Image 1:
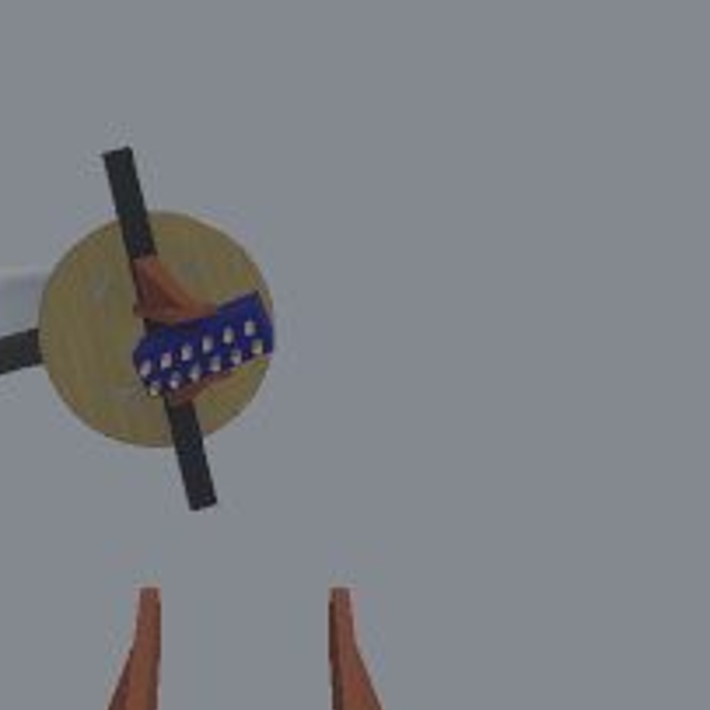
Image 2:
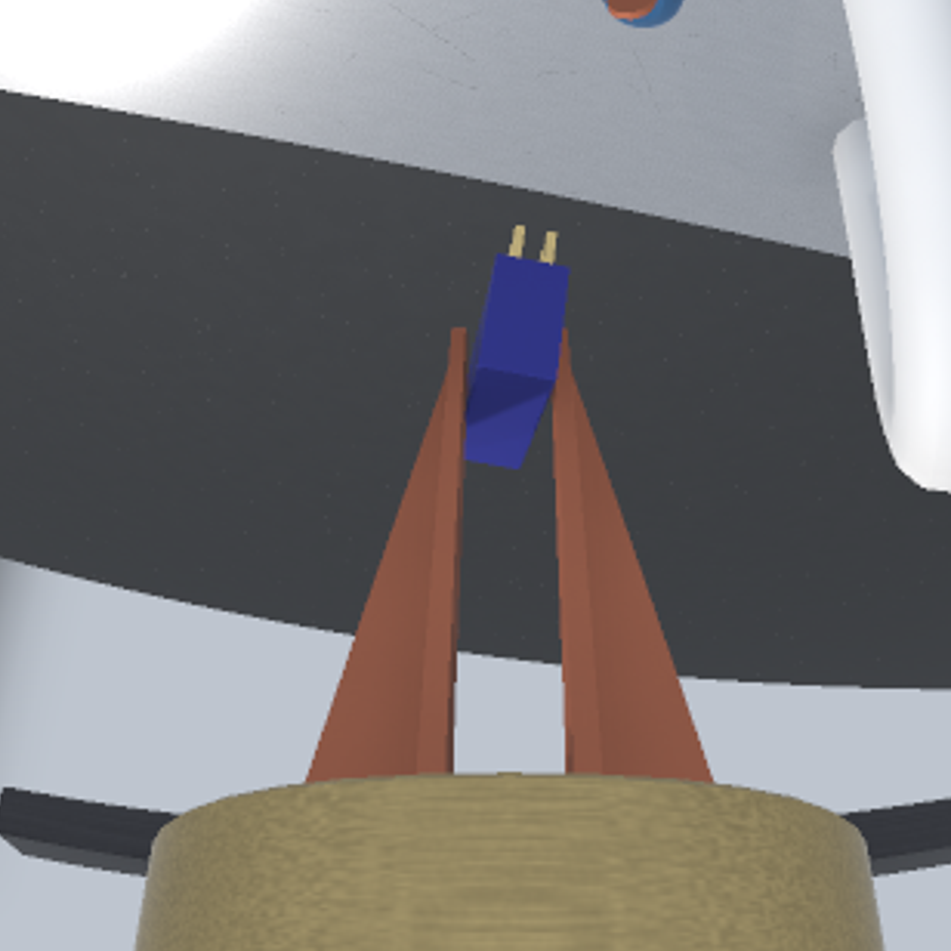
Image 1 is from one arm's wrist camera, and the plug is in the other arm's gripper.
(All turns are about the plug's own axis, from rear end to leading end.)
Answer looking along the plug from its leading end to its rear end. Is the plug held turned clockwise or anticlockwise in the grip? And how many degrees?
anticlockwise, 9 degrees
